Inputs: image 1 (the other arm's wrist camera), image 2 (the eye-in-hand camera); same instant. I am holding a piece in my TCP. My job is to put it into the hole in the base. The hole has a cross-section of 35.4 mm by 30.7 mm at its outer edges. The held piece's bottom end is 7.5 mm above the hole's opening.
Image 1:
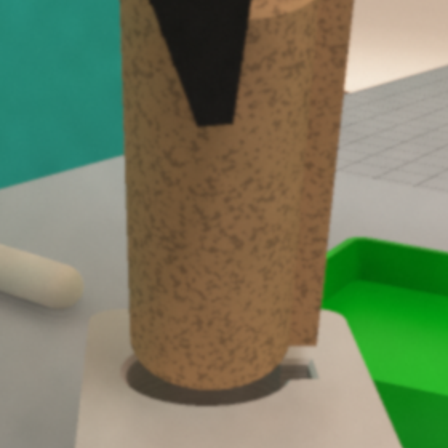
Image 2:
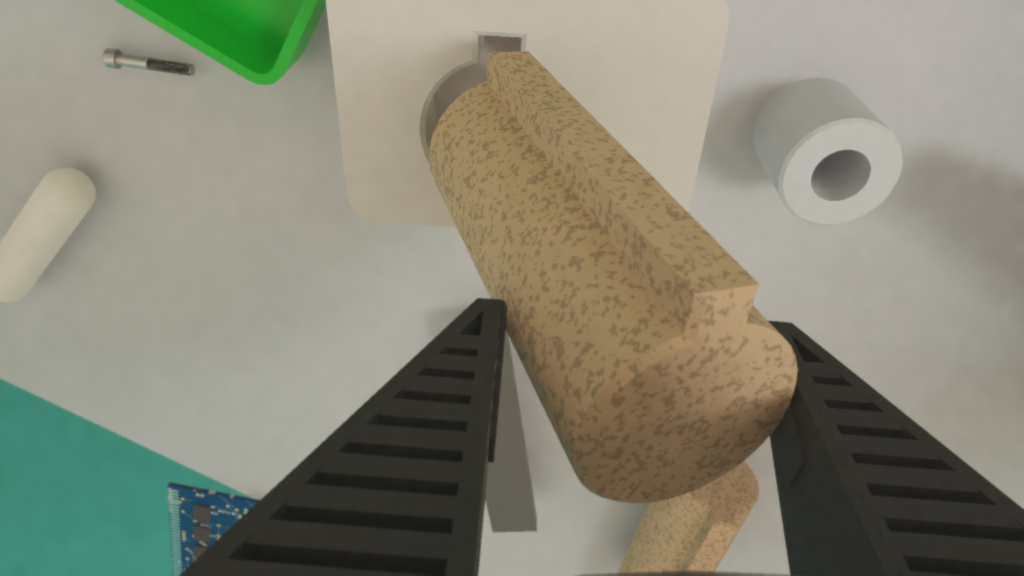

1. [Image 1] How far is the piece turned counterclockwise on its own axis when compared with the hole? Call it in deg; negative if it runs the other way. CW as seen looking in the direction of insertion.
-1

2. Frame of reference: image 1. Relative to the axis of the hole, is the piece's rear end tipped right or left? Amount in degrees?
0°

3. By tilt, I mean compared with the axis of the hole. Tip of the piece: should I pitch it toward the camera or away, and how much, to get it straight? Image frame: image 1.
Toward, 21°

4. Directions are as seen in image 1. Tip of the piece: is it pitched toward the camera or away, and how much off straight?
Away, 21°

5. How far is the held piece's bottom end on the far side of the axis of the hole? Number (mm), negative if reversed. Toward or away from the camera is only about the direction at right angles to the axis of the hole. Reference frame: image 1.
-1.4

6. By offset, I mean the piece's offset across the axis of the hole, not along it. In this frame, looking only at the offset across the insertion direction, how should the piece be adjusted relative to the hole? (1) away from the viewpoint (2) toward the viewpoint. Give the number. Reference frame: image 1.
1

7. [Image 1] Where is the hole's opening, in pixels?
x=207, y=370

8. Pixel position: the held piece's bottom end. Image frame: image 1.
x=211, y=337

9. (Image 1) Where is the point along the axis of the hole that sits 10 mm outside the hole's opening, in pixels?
x=209, y=322

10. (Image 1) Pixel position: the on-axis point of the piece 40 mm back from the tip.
x=216, y=166

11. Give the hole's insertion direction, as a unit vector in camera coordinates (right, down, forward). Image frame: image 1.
[-0.10, 0.94, 0.32]

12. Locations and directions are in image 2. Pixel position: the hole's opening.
x=496, y=135

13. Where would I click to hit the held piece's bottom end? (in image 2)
x=500, y=148

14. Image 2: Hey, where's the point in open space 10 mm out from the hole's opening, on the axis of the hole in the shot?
x=493, y=155

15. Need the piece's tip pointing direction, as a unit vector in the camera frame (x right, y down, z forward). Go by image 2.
[-0.31, -0.59, 0.75]

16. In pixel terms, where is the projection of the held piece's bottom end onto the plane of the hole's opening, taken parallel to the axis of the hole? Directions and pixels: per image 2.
x=503, y=133

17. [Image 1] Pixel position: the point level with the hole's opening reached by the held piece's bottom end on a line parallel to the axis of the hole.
x=210, y=372

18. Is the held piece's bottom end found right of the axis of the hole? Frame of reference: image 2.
yes

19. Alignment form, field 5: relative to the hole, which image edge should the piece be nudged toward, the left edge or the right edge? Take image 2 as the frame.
Left edge
